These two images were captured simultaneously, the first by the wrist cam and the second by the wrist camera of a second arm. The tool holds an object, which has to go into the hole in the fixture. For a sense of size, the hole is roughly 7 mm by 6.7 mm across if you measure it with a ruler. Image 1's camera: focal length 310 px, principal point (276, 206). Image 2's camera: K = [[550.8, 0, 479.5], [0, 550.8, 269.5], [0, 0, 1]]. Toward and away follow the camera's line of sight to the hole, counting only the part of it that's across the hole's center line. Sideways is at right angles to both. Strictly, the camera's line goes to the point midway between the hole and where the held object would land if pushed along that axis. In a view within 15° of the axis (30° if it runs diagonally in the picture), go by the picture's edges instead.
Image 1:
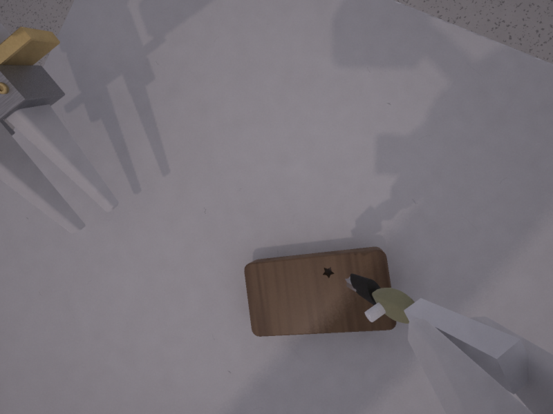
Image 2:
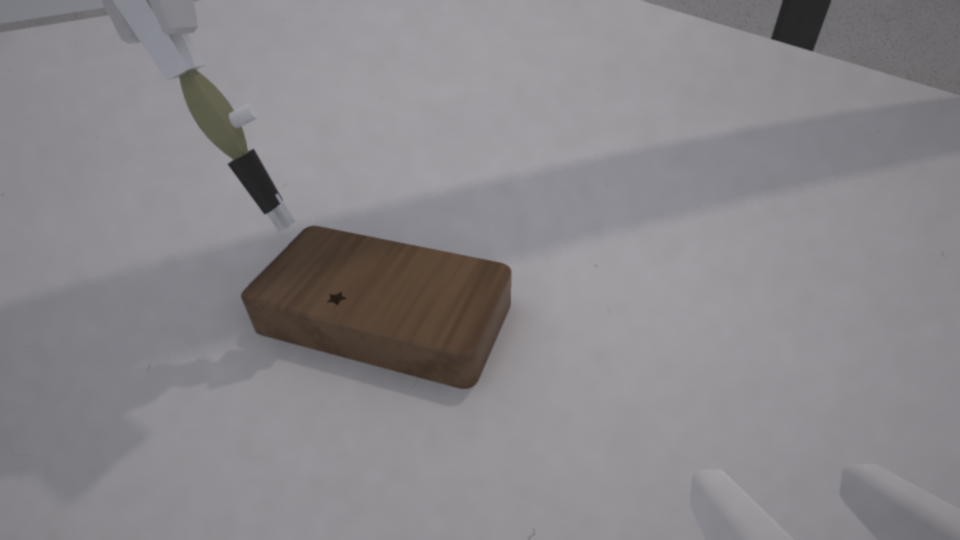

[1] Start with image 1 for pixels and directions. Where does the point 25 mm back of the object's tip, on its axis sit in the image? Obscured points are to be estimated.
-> (377, 295)

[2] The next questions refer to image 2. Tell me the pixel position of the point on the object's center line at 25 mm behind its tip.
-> (239, 154)

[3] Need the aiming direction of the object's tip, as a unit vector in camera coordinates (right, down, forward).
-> [0.41, 0.82, 0.40]

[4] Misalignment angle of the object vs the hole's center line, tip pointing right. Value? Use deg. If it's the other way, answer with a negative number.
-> 16

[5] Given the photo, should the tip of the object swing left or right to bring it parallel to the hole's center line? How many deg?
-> 16 degrees left

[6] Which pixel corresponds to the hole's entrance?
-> (336, 298)

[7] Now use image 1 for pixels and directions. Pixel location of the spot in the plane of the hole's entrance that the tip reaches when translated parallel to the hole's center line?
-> (349, 271)

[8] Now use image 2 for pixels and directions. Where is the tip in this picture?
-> (286, 226)

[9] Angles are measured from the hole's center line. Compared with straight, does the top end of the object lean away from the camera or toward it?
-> away

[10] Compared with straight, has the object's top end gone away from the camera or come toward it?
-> Away

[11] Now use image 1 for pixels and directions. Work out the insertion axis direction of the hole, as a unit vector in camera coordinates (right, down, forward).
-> [0.23, 0.02, 0.97]

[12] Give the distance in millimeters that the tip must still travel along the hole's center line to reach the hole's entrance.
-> 26.6 mm

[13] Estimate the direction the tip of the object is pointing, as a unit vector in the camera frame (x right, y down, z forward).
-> [-0.23, 0.00, 0.97]

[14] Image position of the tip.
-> (349, 281)

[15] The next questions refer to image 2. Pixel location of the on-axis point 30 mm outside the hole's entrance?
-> (317, 225)

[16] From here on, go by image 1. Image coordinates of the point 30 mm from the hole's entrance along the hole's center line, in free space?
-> (324, 283)

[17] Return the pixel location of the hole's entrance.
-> (328, 272)

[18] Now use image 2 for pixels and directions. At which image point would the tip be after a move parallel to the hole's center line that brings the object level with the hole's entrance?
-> (305, 289)

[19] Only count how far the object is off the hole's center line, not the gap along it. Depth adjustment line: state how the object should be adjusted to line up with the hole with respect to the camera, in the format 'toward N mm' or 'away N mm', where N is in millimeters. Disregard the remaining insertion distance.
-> toward 8.8 mm

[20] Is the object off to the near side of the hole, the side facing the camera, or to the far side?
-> far

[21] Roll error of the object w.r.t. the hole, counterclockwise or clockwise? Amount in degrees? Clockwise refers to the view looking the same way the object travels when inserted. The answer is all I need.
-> 21 degrees counterclockwise
